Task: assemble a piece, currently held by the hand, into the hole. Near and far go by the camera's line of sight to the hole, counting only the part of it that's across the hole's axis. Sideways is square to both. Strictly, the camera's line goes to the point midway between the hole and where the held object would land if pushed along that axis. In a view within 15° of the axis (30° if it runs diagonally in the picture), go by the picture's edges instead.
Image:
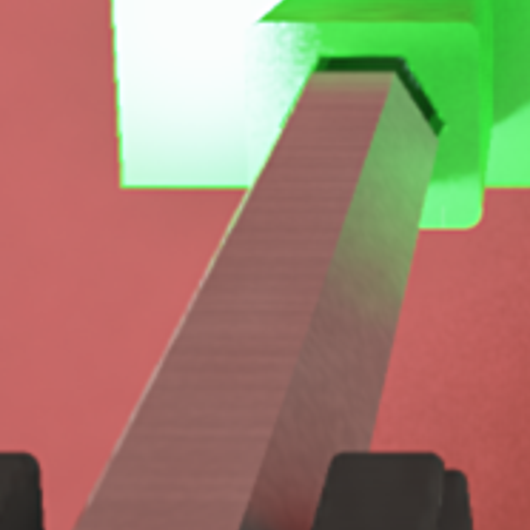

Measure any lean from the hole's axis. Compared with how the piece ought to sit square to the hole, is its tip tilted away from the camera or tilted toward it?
Toward it
